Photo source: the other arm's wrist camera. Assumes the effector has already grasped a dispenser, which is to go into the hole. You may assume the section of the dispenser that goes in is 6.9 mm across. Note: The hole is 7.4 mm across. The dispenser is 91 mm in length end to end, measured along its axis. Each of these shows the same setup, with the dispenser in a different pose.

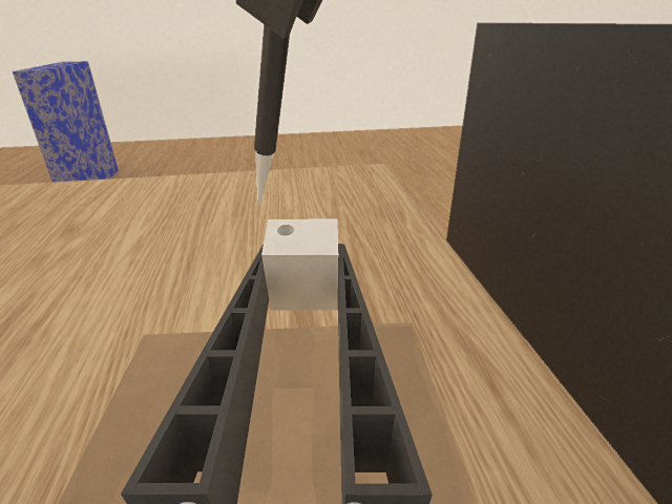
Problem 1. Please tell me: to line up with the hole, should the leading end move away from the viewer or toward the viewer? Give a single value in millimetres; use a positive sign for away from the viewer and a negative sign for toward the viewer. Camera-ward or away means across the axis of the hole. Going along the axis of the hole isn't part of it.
-6.0
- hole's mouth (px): (285, 230)
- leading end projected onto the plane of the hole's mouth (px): (262, 223)
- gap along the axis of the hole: 10.9 mm

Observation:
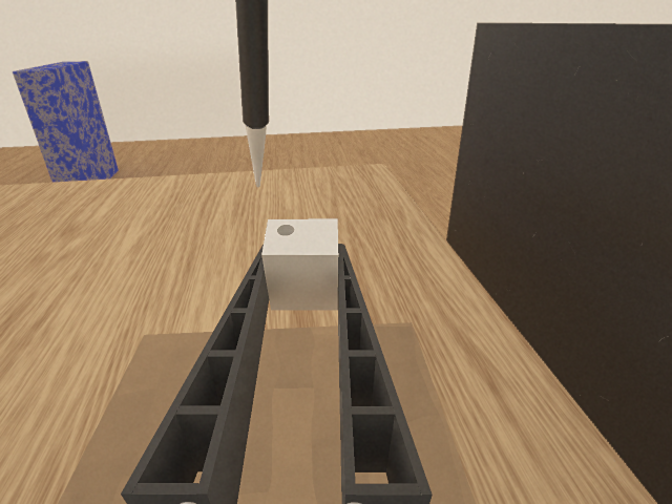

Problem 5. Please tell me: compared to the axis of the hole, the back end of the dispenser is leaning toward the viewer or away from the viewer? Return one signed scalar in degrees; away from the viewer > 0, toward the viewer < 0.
-4

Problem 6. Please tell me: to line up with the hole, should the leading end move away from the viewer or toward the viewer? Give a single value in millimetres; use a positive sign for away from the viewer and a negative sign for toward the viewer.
7.7
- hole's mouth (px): (285, 230)
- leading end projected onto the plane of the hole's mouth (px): (267, 244)
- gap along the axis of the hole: 29.5 mm

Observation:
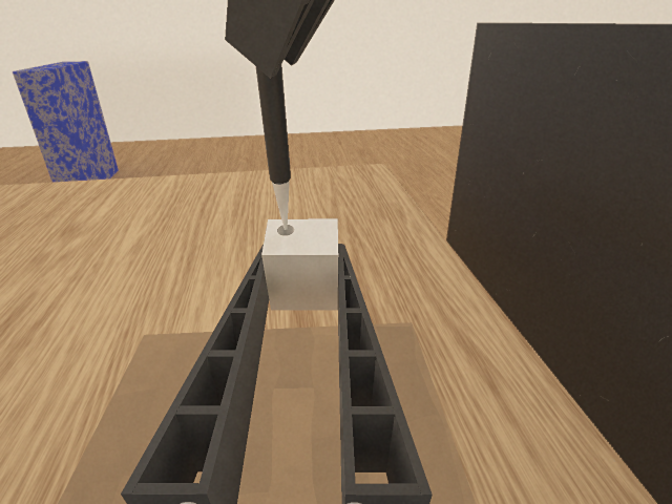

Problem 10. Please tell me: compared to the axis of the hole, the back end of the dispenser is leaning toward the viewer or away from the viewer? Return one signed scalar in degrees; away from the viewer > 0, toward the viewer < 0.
0

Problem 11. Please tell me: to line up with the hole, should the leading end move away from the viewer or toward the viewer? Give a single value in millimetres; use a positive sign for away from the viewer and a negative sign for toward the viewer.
0.0
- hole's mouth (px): (285, 230)
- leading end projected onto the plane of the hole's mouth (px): (285, 230)
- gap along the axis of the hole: 0.8 mm

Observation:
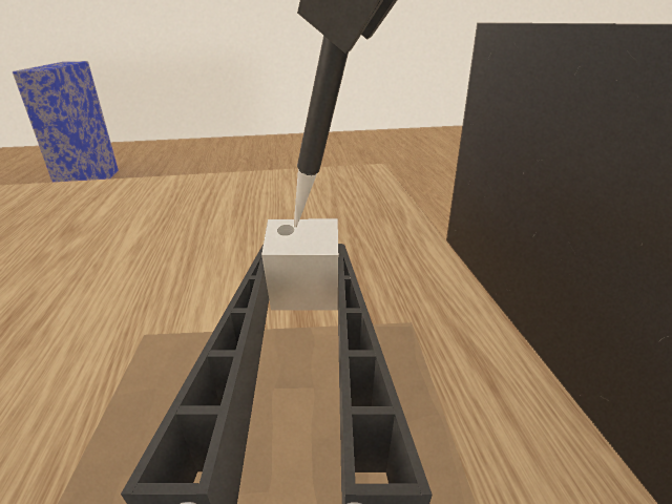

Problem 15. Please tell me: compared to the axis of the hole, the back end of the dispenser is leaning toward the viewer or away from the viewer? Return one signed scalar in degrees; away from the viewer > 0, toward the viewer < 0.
3

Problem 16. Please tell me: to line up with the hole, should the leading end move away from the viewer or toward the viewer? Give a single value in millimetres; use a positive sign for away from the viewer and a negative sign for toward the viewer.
10.3
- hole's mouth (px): (285, 230)
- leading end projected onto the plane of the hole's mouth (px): (296, 245)
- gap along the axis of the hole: 10.6 mm

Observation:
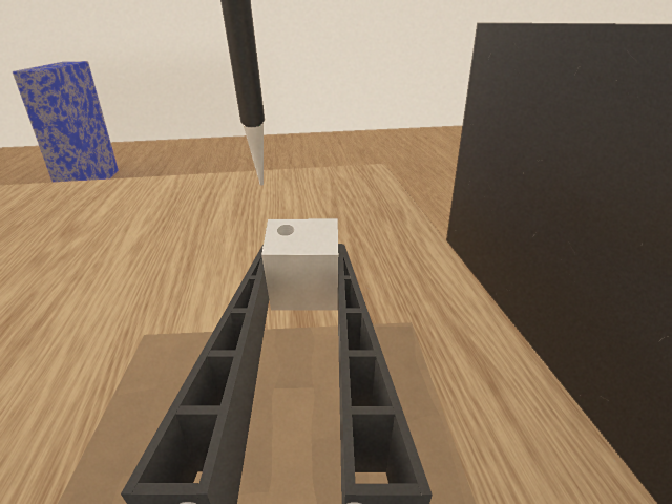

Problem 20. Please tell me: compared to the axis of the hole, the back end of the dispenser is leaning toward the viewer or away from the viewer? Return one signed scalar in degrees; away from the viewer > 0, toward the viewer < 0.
0

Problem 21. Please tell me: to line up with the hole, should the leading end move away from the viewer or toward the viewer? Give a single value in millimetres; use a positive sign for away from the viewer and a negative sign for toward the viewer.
0.6
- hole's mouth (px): (285, 230)
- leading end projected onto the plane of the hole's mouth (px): (268, 232)
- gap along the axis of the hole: 25.1 mm

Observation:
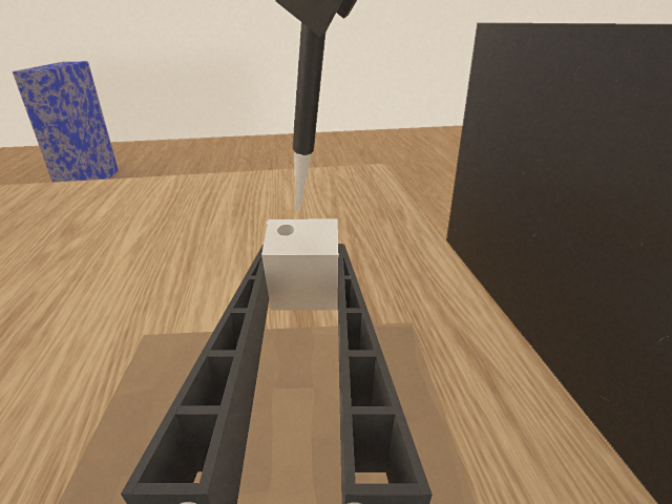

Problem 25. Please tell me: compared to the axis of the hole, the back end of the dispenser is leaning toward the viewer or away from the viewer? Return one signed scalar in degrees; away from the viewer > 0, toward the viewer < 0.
10

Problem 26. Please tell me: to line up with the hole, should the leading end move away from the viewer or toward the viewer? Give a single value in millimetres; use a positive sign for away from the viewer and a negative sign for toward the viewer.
-0.1
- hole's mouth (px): (285, 230)
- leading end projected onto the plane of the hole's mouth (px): (299, 228)
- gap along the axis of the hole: 10.2 mm

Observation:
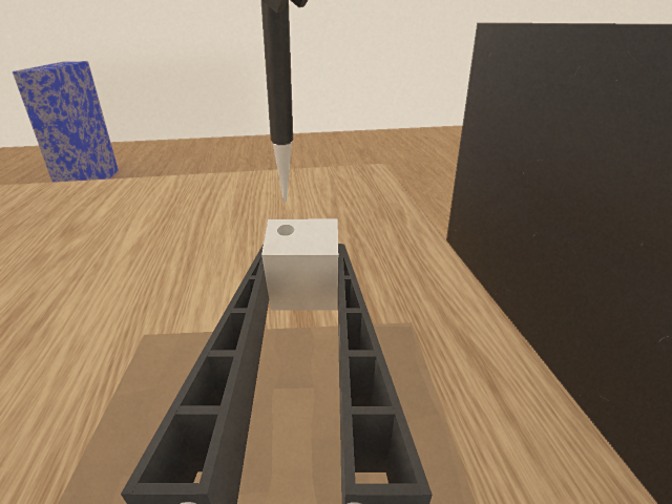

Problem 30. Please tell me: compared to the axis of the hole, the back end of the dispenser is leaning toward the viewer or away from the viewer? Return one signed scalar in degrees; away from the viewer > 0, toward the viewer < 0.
5

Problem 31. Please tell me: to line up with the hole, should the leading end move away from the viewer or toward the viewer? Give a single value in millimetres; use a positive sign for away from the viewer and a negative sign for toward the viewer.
1.0
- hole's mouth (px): (285, 230)
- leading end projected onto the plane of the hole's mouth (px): (288, 231)
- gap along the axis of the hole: 16.2 mm

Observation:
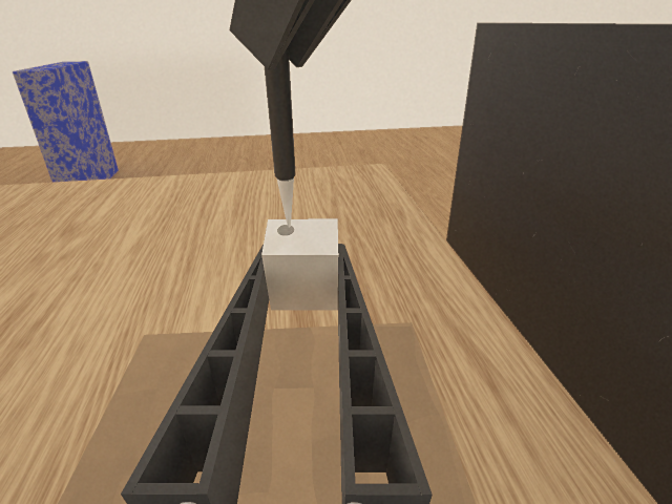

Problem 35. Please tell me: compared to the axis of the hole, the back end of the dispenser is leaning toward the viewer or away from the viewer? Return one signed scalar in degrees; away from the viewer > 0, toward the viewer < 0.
1

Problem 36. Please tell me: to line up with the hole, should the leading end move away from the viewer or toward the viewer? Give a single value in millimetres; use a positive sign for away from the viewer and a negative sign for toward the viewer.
-2.2
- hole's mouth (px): (285, 230)
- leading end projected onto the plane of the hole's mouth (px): (289, 226)
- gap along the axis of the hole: 0.2 mm
